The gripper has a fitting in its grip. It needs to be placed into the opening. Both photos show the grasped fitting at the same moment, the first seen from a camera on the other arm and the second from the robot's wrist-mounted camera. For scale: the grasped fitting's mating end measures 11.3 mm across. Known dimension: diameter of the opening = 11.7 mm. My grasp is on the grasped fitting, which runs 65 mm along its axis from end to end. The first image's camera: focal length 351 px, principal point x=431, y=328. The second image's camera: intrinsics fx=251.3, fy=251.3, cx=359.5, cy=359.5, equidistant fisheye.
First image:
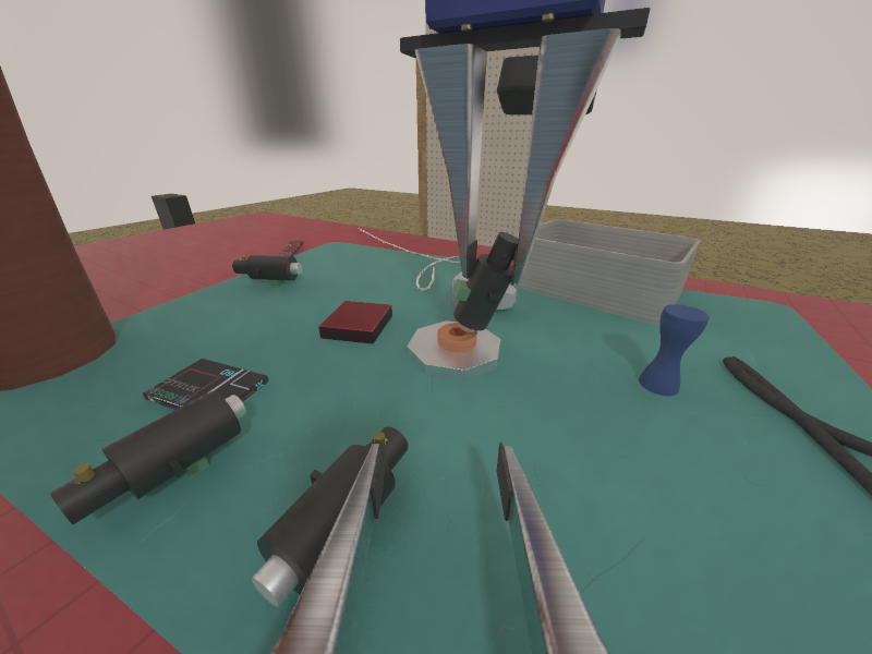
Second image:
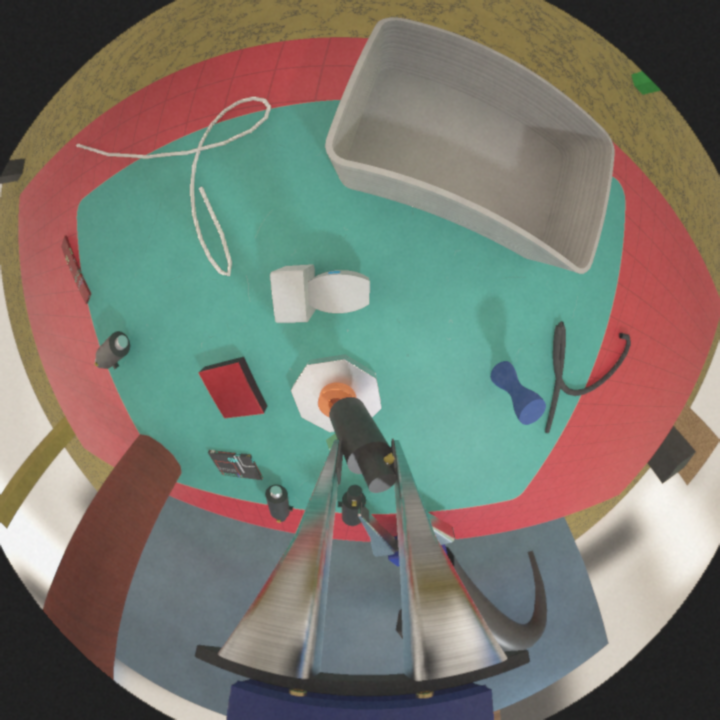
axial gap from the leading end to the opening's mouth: 3.5 mm
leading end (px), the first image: x=466, y=327
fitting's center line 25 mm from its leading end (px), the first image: x=481, y=296
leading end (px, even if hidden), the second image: x=344, y=406
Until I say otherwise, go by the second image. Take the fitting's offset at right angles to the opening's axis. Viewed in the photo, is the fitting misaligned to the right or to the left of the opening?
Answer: Right
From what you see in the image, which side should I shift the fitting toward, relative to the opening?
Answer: The left
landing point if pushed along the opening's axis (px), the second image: x=344, y=403
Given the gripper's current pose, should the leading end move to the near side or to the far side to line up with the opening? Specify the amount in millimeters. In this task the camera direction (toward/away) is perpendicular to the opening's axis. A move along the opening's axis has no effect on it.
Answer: 2.9 mm to the far side
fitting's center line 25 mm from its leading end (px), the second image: x=356, y=430
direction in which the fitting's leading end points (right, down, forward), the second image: [-0.32, -0.41, 0.85]
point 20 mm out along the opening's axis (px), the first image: x=458, y=304
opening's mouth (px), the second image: x=336, y=405
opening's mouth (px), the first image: x=457, y=331
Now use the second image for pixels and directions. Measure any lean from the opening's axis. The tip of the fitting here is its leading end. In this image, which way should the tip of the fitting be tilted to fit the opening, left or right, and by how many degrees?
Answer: Right, 19 degrees
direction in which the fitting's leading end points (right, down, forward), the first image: [-0.32, 0.77, 0.56]
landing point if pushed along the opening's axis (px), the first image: x=466, y=331
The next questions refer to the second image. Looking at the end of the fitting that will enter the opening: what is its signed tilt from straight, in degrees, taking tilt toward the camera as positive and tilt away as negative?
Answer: -5°
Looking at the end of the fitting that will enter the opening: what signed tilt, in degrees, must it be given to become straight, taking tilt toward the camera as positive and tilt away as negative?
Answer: 5°
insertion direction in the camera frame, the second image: [0.03, -0.47, 0.88]
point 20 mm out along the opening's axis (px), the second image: x=333, y=425
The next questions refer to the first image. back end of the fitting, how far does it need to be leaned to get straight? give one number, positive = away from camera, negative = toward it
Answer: +5°
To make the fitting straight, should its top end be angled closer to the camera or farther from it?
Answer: It should be angled farther from the camera.
